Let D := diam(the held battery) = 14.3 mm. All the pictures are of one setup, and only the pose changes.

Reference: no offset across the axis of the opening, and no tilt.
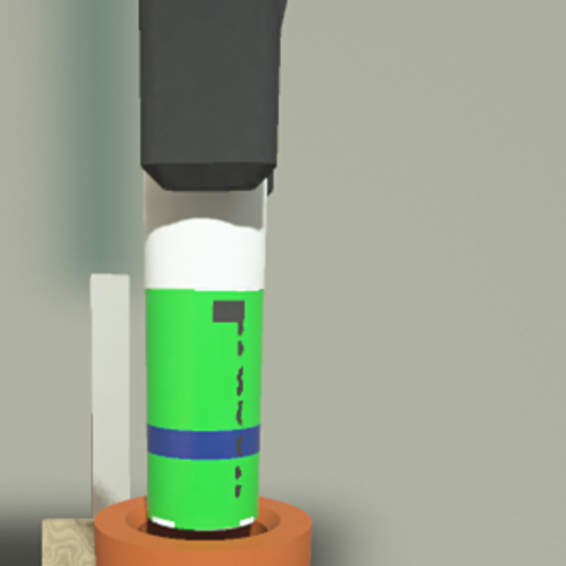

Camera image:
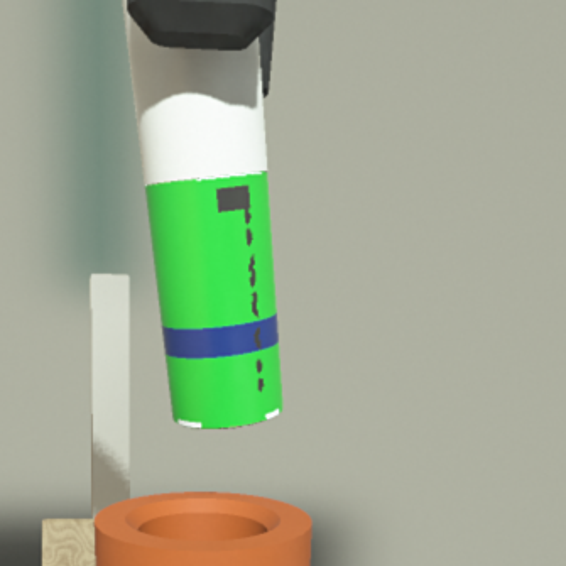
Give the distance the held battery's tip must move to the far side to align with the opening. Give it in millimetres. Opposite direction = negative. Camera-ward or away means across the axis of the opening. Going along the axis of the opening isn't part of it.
-3
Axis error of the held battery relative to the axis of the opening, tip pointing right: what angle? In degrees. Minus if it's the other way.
6
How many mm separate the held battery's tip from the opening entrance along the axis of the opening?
13 mm

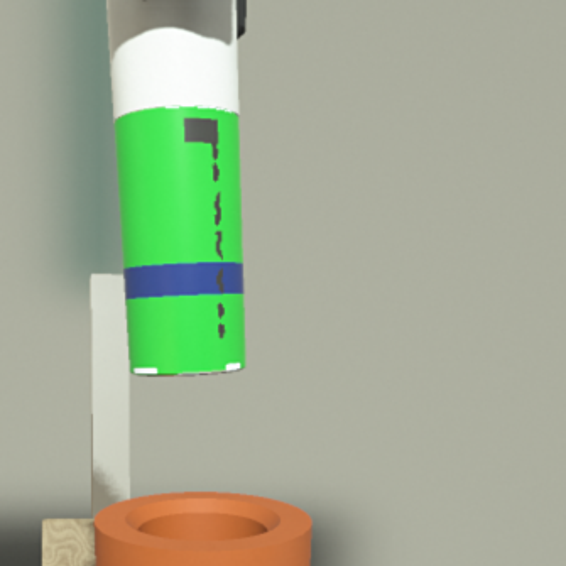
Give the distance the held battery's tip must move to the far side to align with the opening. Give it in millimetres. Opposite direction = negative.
0
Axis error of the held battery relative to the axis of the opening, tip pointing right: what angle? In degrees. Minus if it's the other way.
3
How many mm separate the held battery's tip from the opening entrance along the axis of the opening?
19 mm

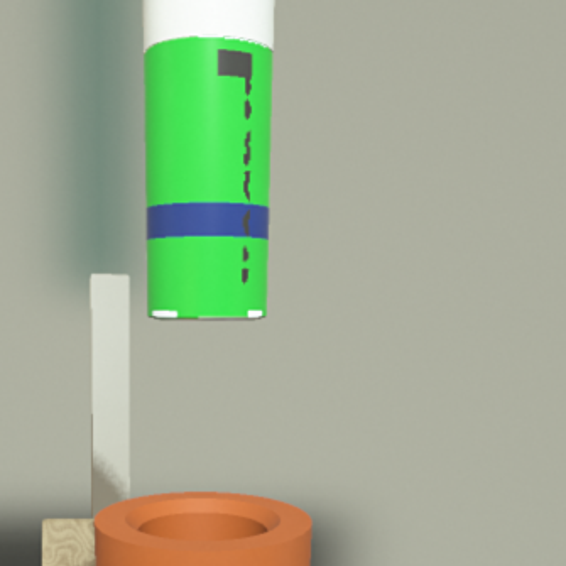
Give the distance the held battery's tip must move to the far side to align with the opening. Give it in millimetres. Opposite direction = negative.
1
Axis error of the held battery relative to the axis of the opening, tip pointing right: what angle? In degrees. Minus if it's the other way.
0
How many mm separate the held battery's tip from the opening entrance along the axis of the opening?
25 mm

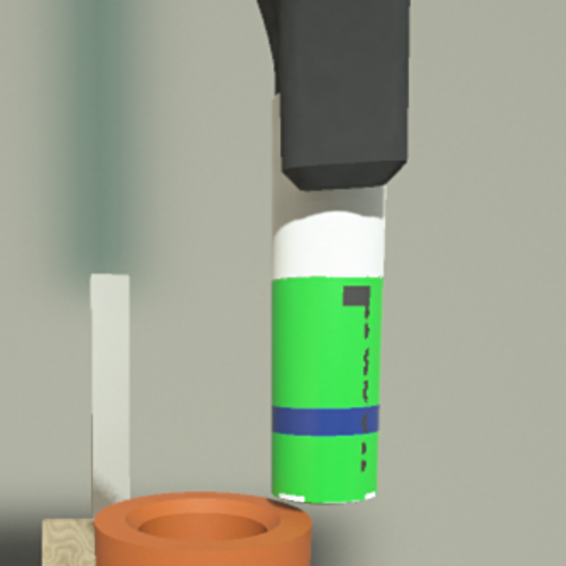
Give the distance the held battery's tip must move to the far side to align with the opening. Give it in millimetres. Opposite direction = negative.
-8
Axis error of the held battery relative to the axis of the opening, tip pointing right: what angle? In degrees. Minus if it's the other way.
2
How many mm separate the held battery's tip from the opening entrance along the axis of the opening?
1 mm

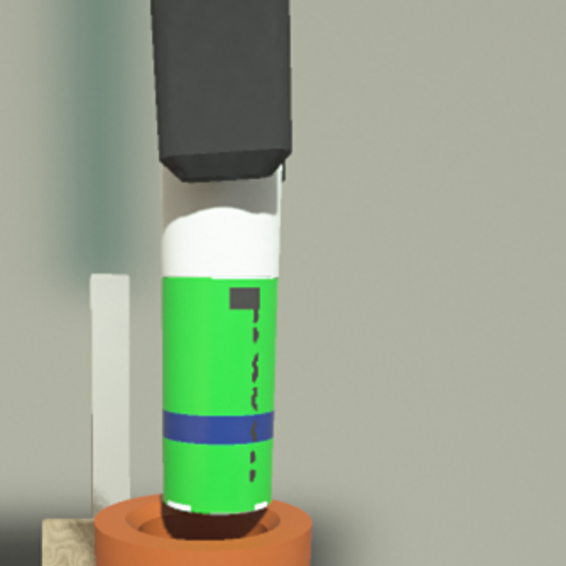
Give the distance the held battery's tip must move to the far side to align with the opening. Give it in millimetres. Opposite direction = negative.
-2
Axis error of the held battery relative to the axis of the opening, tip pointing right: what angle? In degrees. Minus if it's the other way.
0
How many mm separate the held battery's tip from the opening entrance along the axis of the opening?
2 mm
